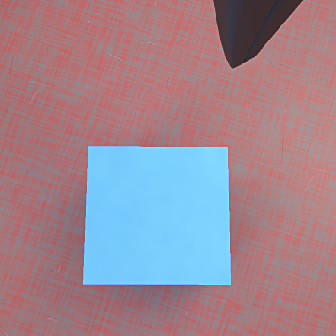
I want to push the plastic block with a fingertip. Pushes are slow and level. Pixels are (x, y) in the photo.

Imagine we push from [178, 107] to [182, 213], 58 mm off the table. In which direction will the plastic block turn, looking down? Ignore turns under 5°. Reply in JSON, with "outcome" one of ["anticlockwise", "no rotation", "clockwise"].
{"outcome": "clockwise"}

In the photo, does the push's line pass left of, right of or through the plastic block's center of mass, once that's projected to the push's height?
Right of it

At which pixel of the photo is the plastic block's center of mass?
[159, 218]

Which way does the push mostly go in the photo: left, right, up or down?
down
